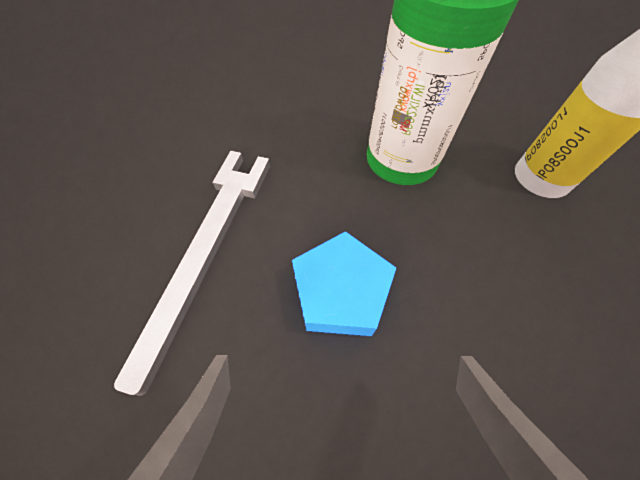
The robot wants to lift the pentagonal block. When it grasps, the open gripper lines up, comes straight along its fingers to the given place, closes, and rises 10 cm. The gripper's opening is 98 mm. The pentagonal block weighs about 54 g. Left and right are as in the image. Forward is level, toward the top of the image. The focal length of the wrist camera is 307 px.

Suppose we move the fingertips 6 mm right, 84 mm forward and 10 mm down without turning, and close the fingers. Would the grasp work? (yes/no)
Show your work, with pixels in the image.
Open fingertips: (263, 220) and (429, 220)
Their height above the table: 47 mm
Way in: clear.
Between the pads: nothing. They close 29 mm to the side of it.
Answer: no
